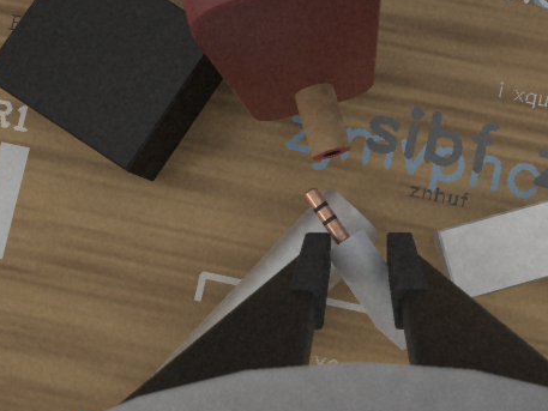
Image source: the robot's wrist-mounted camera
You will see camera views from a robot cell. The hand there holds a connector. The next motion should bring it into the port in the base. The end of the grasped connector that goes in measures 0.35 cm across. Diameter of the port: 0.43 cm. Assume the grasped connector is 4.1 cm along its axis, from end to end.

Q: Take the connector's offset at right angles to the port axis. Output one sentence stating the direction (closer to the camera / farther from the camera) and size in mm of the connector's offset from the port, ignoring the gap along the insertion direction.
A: The connector is 2.5 mm closer to the camera.

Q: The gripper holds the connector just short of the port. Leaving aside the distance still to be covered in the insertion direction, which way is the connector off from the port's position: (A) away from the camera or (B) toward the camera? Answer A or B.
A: B

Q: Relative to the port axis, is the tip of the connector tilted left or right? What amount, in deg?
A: Left, 18 deg

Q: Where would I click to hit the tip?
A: (309,190)

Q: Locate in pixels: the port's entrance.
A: (332,153)

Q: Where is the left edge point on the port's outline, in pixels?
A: (323,156)

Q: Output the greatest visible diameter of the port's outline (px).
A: 19 px

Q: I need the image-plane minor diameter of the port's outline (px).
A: 4 px

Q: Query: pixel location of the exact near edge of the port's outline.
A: (331,151)

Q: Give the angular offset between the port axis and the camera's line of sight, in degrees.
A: 79 deg

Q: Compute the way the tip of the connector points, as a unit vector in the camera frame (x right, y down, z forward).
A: [-0.57, -0.82, 0.06]

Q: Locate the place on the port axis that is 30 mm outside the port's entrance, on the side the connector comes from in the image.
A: (368,279)

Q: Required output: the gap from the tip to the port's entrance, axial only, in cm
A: 0.72 cm

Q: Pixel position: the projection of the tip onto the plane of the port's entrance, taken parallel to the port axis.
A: (300,160)

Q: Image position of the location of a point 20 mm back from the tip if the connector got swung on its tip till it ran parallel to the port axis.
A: (334,276)
